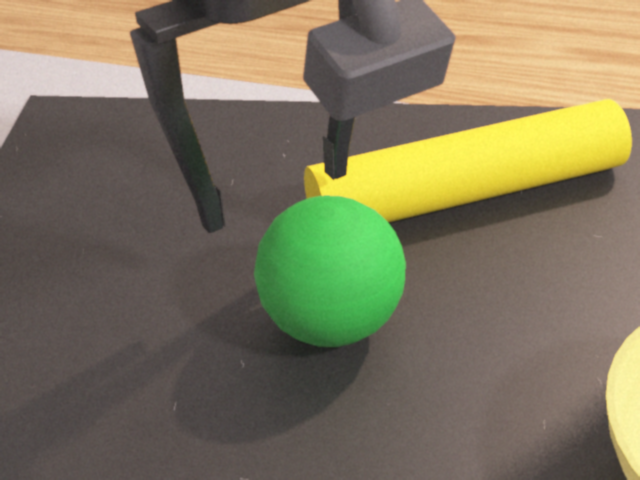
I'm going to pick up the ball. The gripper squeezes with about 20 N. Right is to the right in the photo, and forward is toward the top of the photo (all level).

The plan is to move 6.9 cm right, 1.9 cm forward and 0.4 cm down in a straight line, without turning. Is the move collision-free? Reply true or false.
false
